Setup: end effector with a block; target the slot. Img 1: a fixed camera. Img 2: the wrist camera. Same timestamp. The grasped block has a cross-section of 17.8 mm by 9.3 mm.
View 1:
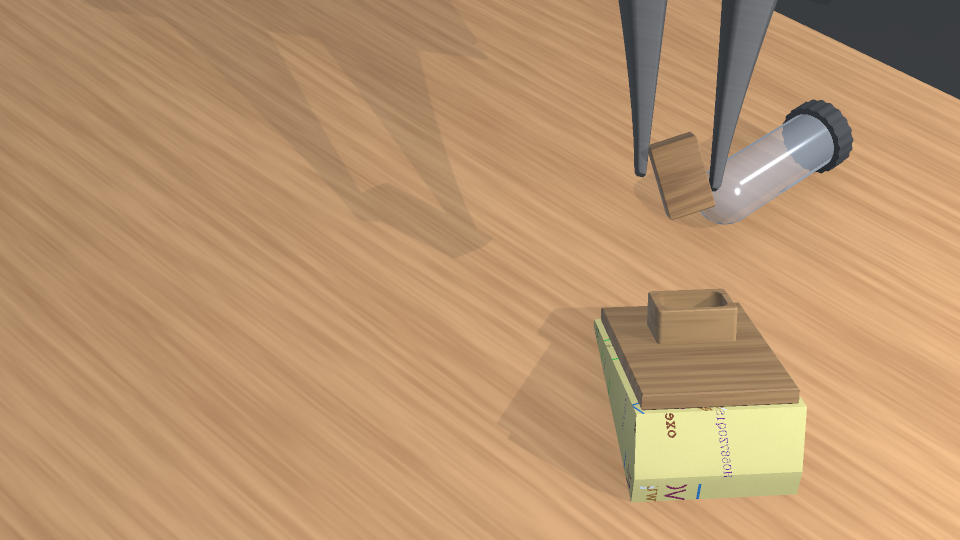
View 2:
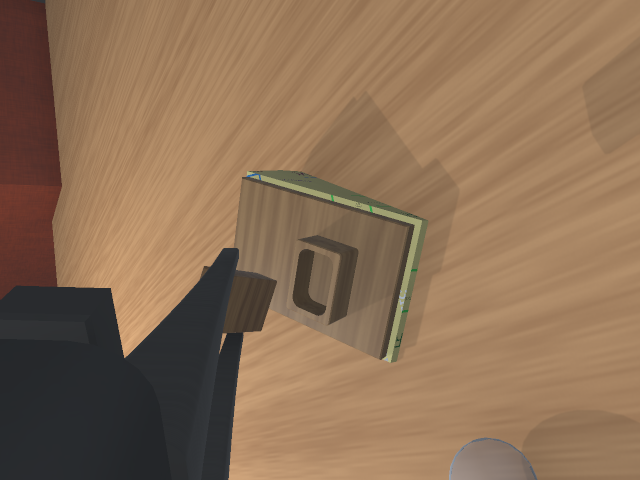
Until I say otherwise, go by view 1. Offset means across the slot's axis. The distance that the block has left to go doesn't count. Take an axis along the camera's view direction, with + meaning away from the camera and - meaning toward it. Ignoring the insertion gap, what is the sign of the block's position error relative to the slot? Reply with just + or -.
+
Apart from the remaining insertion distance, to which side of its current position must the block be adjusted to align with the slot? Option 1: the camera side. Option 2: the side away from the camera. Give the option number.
1
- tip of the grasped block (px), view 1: (690, 210)
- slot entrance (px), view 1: (692, 299)
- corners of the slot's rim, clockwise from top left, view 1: (655, 293), (719, 290), (730, 306), (664, 308)
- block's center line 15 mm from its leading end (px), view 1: (680, 174)
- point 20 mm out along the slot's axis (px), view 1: (694, 250)
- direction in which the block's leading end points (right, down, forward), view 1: [0.30, 0.91, 0.29]
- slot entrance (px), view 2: (312, 282)
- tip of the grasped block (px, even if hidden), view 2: (259, 301)
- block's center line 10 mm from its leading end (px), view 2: (242, 301)
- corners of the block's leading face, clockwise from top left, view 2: (257, 274), (276, 282), (261, 329), (242, 320)
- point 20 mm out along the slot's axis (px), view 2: (280, 293)
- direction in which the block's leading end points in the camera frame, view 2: [0.44, 0.13, 0.89]
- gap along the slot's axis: 34.9 mm
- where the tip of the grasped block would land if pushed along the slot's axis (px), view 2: (317, 281)
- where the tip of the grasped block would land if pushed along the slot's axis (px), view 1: (687, 297)
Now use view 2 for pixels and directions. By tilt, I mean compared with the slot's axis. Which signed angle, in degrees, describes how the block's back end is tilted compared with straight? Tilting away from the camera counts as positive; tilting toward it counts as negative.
-13°
